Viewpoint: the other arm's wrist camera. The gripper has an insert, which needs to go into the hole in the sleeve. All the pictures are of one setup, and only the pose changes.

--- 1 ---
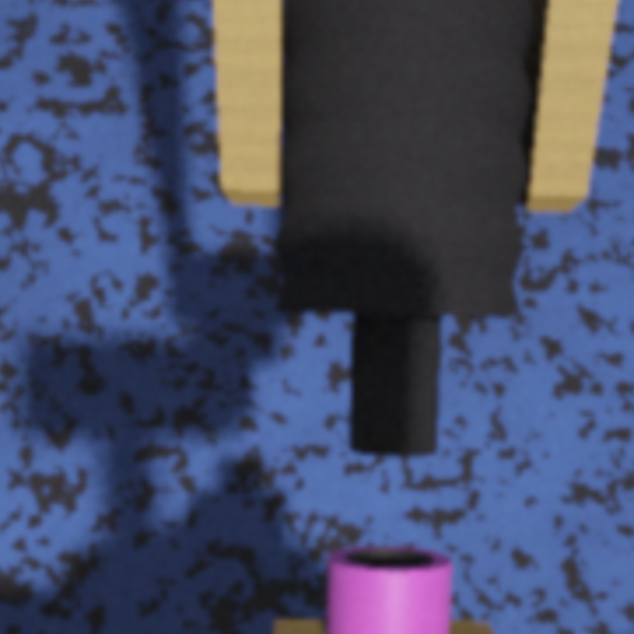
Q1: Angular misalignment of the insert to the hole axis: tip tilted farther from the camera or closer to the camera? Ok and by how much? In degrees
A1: 0 degrees

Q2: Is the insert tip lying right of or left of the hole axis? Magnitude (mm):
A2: 0.0 mm

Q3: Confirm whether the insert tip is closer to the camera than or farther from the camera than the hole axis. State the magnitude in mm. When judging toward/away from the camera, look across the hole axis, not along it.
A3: 0.0 mm

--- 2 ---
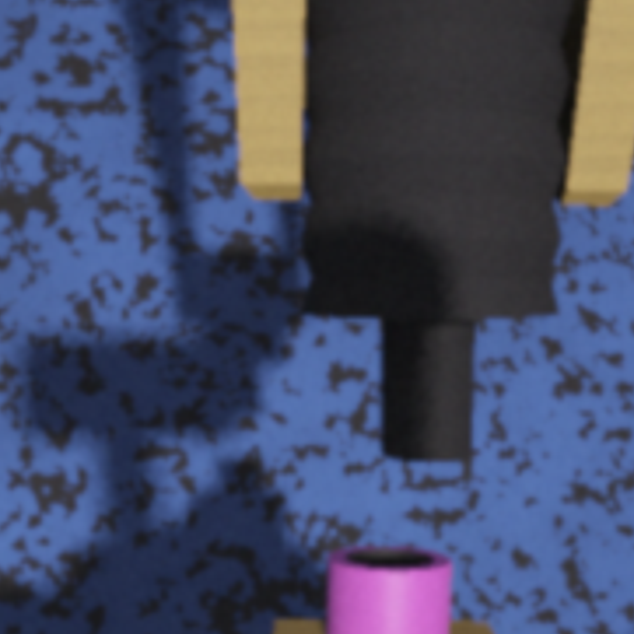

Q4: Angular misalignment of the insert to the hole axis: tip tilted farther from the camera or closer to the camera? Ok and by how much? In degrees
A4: 3 degrees farther

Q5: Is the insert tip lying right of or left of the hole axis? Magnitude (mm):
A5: 3.3 mm right

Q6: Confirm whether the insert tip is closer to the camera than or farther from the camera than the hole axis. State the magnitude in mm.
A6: 3.9 mm closer

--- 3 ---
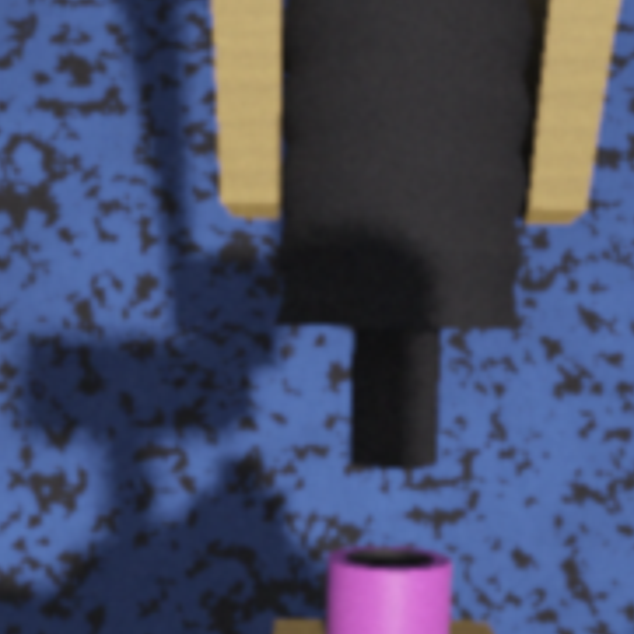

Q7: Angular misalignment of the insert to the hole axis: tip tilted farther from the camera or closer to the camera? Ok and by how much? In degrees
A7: 0 degrees

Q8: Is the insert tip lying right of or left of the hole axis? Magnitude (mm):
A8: 0.1 mm right

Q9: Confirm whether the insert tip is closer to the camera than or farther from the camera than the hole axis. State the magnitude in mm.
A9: 0.0 mm

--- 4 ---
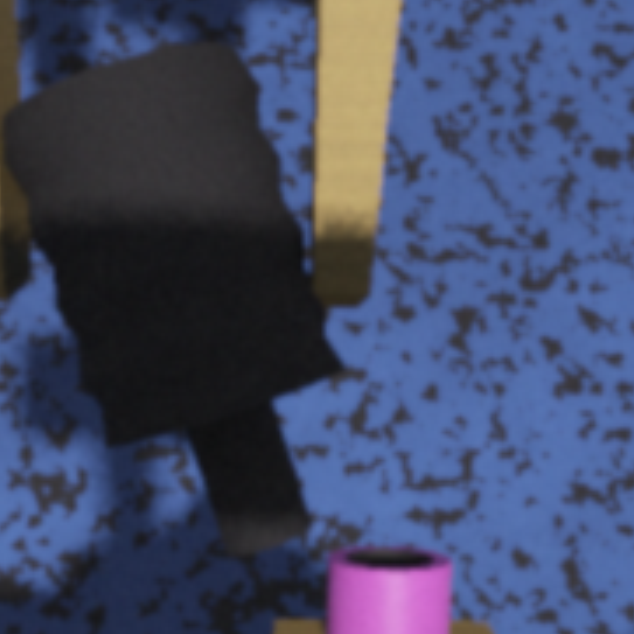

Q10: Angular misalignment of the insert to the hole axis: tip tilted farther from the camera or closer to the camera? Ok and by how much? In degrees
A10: 2 degrees farther

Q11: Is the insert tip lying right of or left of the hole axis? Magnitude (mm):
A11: 12.2 mm left

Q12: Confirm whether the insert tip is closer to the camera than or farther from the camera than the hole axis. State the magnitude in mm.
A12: 5.2 mm closer

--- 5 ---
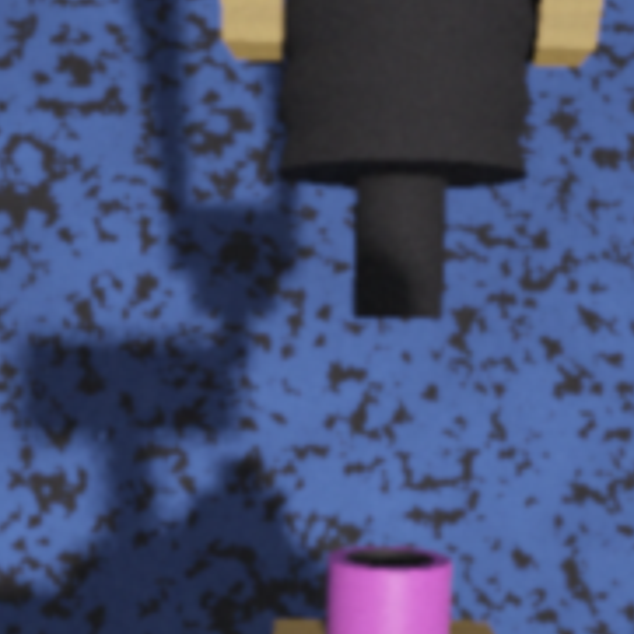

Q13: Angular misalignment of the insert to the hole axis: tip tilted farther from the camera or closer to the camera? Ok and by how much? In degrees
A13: 0 degrees

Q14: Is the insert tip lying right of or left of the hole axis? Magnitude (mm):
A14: 0.0 mm

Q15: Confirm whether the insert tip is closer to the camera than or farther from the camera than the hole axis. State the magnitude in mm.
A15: 0.0 mm
